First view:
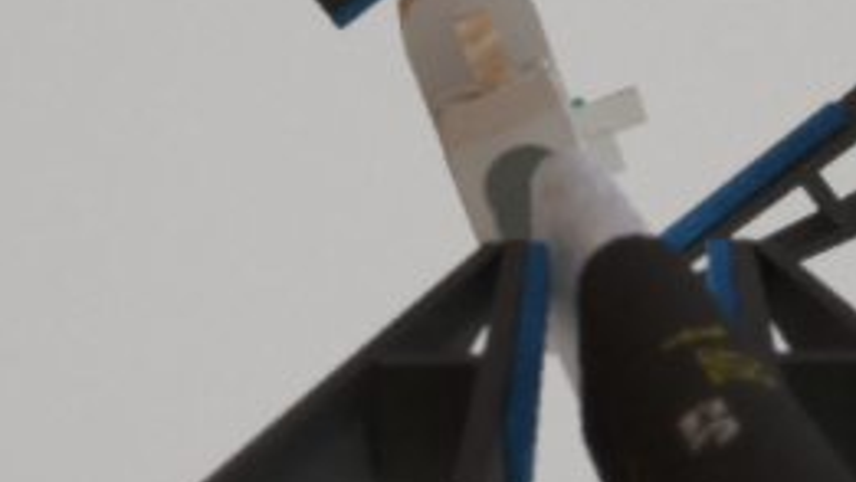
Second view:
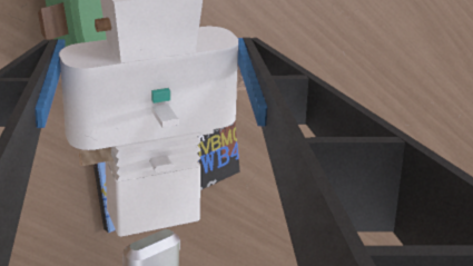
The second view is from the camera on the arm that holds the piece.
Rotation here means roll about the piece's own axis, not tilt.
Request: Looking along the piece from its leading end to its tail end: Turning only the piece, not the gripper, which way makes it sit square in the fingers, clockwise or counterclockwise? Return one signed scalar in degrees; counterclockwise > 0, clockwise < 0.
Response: 17
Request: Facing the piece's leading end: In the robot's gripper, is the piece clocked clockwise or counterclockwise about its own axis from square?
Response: Clockwise
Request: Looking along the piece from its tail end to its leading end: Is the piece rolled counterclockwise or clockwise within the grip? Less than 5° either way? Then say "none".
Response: Counterclockwise
